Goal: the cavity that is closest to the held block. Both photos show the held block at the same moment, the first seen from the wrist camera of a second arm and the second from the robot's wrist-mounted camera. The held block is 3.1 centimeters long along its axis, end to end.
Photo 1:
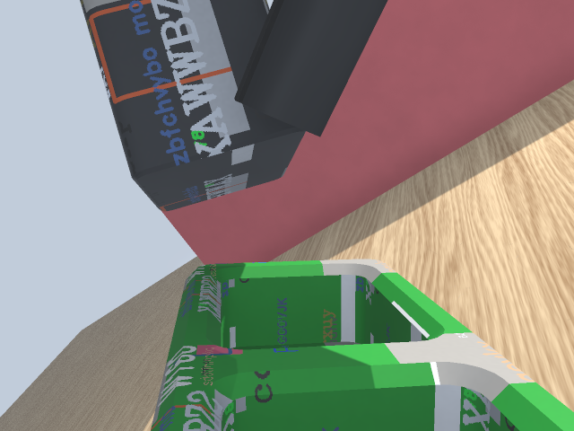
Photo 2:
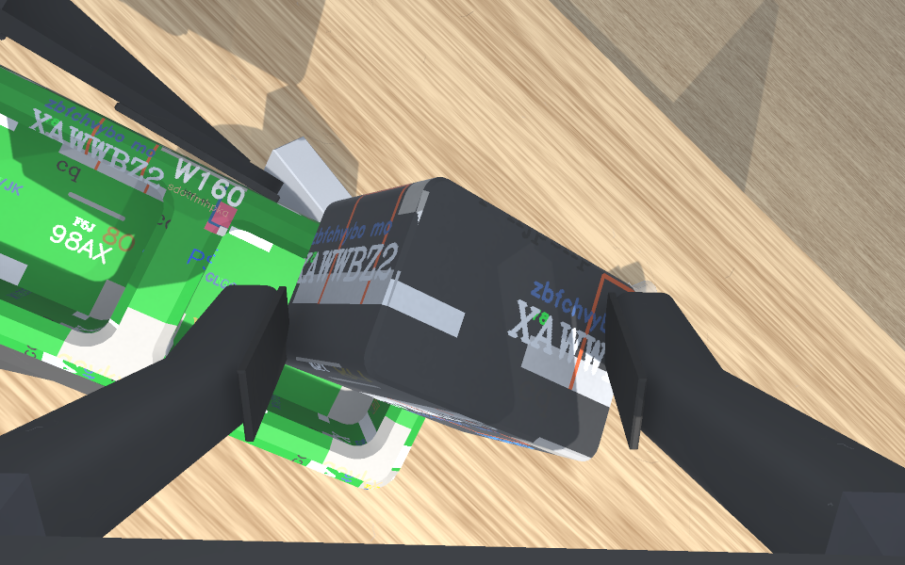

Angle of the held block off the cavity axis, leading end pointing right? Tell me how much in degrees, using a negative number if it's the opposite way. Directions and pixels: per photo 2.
-20

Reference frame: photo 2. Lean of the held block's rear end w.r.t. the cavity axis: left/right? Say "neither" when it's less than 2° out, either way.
right

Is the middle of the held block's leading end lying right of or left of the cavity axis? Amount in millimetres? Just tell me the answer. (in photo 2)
right, 17 mm

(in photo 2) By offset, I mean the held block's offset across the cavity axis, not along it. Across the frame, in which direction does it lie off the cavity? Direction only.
right

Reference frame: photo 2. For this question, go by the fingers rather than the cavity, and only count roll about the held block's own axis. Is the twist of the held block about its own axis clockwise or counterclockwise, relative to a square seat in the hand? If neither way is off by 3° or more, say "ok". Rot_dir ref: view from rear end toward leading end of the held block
clockwise

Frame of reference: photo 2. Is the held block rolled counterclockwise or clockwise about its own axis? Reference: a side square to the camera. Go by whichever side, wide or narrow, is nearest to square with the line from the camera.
clockwise

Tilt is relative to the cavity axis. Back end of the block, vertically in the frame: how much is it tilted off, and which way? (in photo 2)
7°, up

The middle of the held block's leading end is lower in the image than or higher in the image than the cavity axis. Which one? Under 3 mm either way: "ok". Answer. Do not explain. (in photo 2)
higher

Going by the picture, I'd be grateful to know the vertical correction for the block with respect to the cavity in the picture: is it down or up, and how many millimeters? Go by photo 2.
Down, 7 mm

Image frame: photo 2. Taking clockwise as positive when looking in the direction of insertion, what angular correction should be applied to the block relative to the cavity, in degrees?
2°

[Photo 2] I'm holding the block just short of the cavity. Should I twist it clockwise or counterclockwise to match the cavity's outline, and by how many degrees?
Clockwise, 2 degrees.
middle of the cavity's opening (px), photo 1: (307, 295)
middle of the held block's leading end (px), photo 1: (223, 177)
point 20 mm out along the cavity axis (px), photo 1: (307, 178)
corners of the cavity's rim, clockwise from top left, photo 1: (220, 269), (362, 264), (438, 335), (220, 345)
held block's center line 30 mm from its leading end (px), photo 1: (176, 25)
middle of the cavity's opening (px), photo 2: (300, 343)
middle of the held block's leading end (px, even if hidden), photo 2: (405, 322)
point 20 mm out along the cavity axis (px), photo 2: (307, 367)
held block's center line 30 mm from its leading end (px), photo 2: (513, 327)
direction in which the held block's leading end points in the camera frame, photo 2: [-0.55, 0.02, 0.83]
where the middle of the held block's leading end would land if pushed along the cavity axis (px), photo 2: (387, 304)
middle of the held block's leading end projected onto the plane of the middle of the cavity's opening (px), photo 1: (225, 281)

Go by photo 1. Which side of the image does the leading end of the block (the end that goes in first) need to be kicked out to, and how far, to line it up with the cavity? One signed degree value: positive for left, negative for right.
16°

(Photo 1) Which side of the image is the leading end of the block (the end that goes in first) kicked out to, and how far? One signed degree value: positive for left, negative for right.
-16°
